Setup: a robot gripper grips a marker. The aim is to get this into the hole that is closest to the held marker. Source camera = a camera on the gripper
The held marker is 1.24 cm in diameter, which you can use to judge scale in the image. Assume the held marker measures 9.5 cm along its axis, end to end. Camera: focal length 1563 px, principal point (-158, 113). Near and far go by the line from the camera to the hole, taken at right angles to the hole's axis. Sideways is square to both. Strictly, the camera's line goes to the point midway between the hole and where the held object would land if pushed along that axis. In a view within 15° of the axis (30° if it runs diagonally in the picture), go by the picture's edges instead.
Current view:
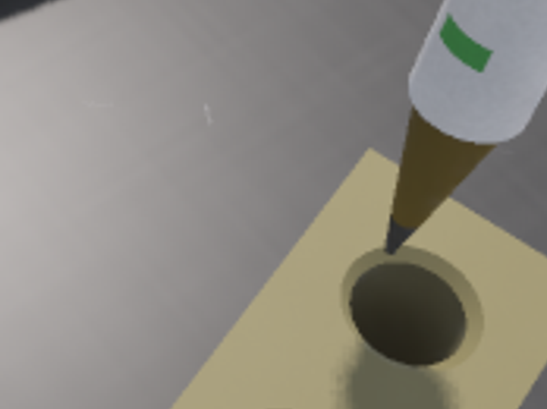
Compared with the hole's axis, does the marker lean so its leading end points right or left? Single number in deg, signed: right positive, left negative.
4
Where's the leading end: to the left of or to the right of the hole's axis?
Left
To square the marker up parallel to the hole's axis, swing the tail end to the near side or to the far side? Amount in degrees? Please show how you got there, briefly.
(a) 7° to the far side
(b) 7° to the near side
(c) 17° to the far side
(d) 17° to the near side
Leading end at (389, 250)
30 mm back along its center line: (478, 77)
If it were straight, that would be at (481, 107)
The difference has a component of 26.8 px to the far side
At about 7.68 px/mm, that's 26.8 / 7.68 = 3.5 mm
Its tail end leans asin(3.5 / 30) = 7° that way, so its leading end points to the near side
So: b
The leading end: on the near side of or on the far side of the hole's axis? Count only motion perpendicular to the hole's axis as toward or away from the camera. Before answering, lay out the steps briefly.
Leading end at (389, 250), hole at (411, 307)
Gap along the axis ≈ 4.9 mm
Pushed straight in, it lands at (376, 270)
Its miss has a component of 12.6 px to the far side
Scale that way ≈ 7.08 px/mm
Offset = 12.6 / 7.08 = 1.8 mm
So: Far side
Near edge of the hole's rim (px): (384, 348)
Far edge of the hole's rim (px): (438, 267)
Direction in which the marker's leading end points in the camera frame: [-0.04, 0.66, 0.75]
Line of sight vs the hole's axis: 33°
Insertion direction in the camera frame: [-0.02, 0.55, 0.83]
